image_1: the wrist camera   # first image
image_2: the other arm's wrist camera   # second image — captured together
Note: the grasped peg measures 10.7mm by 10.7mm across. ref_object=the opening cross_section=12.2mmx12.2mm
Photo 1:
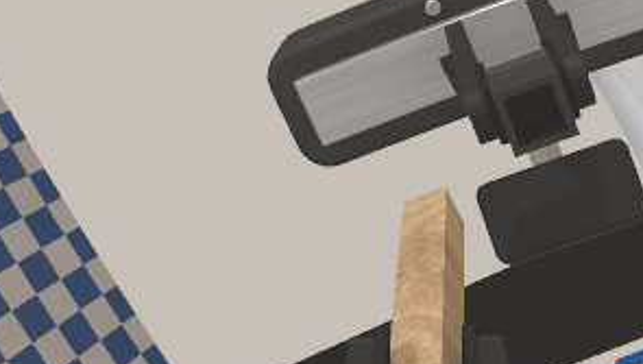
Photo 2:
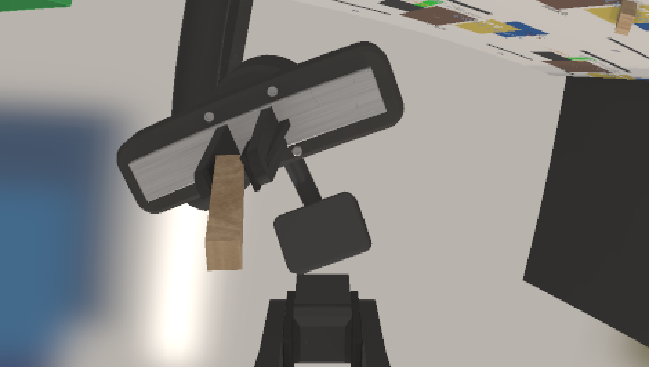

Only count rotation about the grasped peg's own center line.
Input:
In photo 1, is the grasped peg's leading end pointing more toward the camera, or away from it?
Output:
Away

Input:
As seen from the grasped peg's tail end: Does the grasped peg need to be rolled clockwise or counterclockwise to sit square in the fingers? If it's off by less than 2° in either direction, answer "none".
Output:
Clockwise

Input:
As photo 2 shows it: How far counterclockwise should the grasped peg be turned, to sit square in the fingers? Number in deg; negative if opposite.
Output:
+23
